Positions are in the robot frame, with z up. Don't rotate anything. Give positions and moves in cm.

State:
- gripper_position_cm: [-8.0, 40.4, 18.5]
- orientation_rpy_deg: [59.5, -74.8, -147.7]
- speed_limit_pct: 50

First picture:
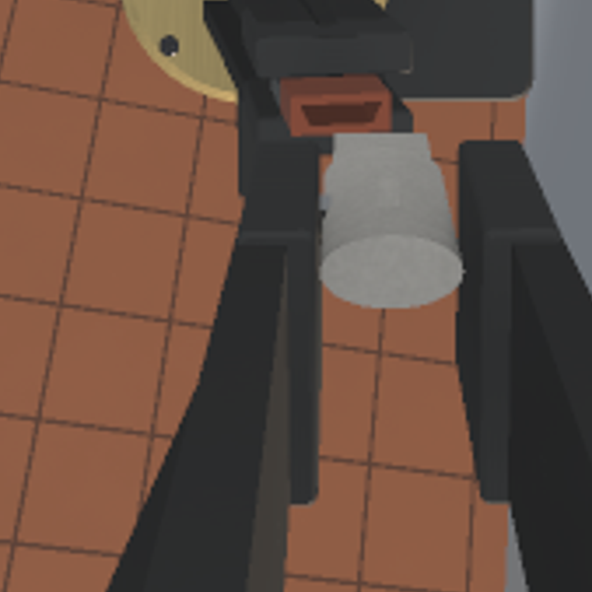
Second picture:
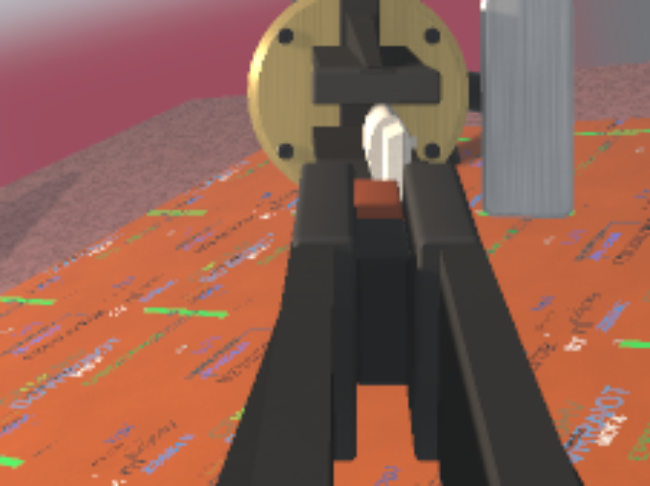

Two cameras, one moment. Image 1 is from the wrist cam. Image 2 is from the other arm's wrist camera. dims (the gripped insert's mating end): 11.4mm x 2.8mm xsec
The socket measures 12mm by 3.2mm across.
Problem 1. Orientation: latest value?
[59.5, -74.8, -147.7]
